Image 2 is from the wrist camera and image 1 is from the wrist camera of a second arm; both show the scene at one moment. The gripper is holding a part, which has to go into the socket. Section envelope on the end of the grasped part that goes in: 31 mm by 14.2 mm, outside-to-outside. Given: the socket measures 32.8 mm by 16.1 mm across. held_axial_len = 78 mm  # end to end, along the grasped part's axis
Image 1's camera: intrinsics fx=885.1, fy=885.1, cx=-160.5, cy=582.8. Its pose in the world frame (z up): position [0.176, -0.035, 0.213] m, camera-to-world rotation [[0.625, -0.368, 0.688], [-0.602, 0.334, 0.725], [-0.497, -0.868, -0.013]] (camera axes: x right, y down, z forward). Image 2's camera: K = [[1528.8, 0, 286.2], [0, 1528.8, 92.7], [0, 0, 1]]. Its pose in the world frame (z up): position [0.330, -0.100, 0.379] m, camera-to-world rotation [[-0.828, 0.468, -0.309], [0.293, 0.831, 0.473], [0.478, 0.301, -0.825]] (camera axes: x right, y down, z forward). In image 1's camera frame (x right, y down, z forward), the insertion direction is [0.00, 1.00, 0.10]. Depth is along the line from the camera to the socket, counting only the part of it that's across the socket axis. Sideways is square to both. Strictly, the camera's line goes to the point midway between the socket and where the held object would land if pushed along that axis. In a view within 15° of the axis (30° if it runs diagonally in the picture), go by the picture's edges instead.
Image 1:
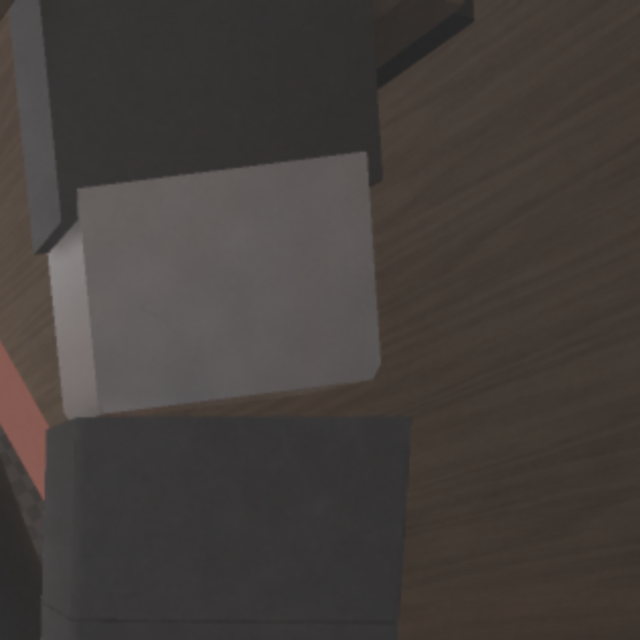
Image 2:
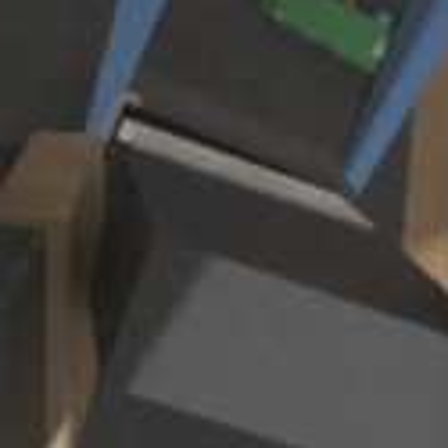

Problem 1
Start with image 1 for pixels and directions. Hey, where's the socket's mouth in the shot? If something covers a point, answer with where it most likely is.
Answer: [212, 423]
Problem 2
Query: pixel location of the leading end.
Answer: [212, 403]
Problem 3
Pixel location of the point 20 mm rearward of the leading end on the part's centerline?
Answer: [197, 227]
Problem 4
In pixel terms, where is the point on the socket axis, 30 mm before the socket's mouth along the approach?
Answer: [223, 157]
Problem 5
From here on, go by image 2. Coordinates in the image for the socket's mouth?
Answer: [212, 201]
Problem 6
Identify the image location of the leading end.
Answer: [213, 205]
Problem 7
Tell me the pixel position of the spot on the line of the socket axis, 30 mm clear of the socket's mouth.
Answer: [211, 237]
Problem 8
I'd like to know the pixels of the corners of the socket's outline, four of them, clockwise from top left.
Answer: [124, 100], [346, 194], [299, 301], [78, 209]
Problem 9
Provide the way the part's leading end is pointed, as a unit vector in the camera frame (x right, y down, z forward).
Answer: [-0.16, -0.11, 0.98]
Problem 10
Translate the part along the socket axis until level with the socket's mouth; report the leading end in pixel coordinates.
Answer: [213, 202]
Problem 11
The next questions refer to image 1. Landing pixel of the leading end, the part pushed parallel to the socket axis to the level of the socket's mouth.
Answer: [211, 424]
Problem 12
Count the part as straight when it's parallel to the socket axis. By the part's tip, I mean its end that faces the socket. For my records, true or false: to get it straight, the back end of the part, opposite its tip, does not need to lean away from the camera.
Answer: False
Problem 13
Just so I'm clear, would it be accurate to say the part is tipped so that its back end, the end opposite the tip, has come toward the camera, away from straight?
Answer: Yes
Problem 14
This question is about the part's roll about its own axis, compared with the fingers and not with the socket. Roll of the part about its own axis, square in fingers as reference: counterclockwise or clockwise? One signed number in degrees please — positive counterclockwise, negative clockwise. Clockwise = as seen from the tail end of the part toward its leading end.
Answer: -19
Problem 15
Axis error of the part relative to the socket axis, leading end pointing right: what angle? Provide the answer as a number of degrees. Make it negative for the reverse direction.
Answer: +7
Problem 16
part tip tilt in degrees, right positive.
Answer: 7
